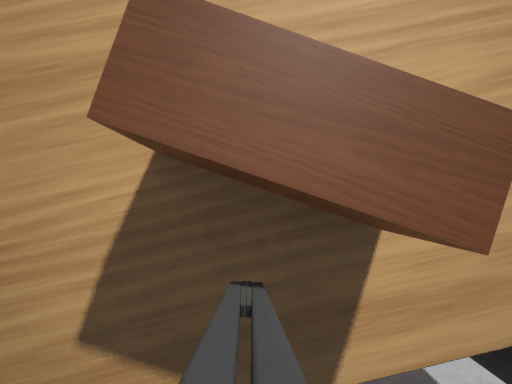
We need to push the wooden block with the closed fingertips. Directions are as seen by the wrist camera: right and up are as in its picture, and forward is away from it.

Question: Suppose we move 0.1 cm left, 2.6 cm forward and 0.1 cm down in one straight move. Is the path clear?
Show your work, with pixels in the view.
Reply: Path of the gripper's tip: (246, 286) to (246, 272)
Height above the table: 5.0 cm to 2.5 cm
Nothing is in the way.
Answer: Yes

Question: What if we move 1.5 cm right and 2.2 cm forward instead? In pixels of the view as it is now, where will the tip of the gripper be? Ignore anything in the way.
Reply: (274, 273)

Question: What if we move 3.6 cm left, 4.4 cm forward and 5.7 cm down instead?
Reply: (193, 351)

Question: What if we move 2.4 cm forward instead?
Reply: (247, 272)

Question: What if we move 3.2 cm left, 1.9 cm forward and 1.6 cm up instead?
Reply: (190, 247)
